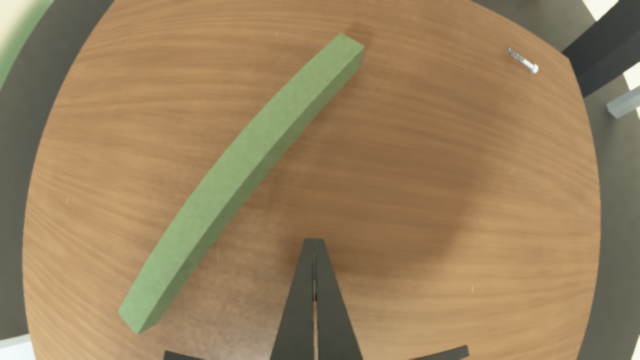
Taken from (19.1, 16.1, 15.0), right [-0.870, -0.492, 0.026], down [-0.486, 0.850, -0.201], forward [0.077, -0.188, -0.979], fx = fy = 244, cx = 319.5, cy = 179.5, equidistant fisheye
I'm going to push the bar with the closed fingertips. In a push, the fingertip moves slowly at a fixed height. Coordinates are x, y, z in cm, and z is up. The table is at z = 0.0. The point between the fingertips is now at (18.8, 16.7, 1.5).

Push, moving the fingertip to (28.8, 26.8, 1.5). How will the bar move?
It slides, and turns clockwise by about 15° (seen from above).

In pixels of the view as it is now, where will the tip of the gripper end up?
(119, 282)

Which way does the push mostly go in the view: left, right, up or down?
left

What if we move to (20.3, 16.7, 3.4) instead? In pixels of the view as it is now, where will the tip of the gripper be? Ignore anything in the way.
(285, 228)

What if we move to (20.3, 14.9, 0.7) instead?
(306, 201)

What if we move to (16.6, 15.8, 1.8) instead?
(356, 247)

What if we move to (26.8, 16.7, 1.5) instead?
(200, 172)

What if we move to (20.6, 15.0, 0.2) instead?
(301, 202)
